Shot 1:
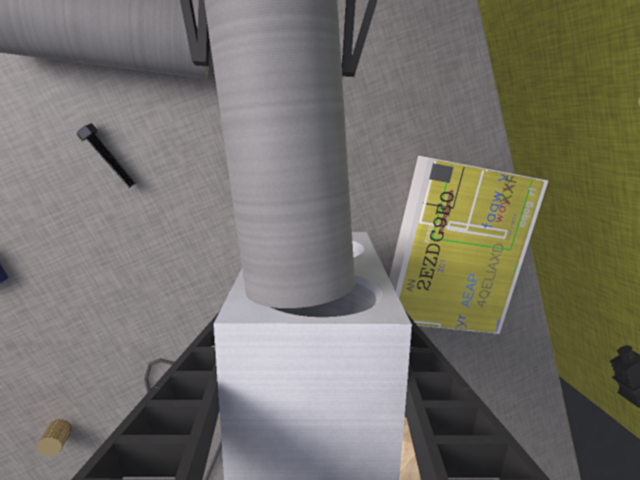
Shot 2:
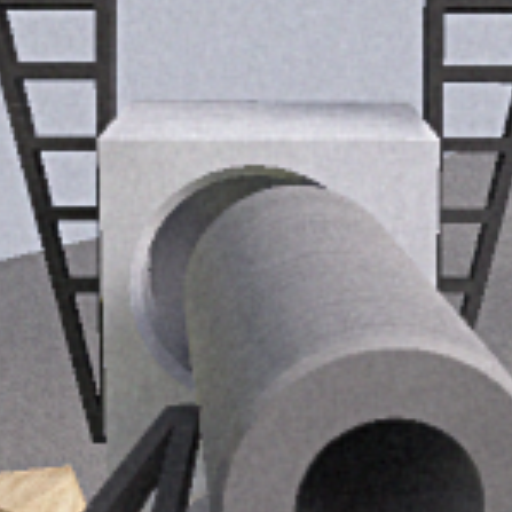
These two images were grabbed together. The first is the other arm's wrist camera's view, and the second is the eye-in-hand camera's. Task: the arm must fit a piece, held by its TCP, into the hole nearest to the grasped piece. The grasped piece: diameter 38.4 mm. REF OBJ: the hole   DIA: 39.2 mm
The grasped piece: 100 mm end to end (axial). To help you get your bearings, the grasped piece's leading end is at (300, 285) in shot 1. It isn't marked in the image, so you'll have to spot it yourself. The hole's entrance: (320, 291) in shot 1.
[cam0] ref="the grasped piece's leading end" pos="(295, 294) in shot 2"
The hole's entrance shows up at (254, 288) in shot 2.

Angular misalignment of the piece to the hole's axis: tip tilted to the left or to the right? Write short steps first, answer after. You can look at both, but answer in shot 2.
Tip at (295, 294)
50 mm back along its center line: (331, 377)
If it were straight, that would be at (298, 379)
The difference has a component of 32.8 px to the right
At about 7.15 px/mm, that's 32.8 / 7.15 = 4.6 mm
Its tail end leans asin(4.6 / 50) = 5° that way, so its tip points to the left
Answer: Left
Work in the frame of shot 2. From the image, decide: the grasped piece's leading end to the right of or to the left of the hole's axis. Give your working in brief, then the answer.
Tip at (295, 294), hole at (254, 288)
Gap along the axis ≈ 1.9 mm
Pushed straight in, it lands at (294, 292)
Its miss has a component of 40.3 px to the right
Scale that way ≈ 5.76 px/mm
Offset = 40.3 / 5.76 = 7.0 mm
Answer: Right
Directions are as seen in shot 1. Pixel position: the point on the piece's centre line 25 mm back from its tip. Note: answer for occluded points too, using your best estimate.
(293, 215)
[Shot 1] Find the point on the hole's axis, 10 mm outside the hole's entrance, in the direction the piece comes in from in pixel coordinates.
(320, 264)
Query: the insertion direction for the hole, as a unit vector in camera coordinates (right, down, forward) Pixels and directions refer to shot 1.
[-0.01, 0.96, 0.28]
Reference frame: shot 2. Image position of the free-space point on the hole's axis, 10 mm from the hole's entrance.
(253, 302)
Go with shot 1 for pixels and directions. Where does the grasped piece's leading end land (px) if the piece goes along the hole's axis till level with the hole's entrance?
(300, 290)
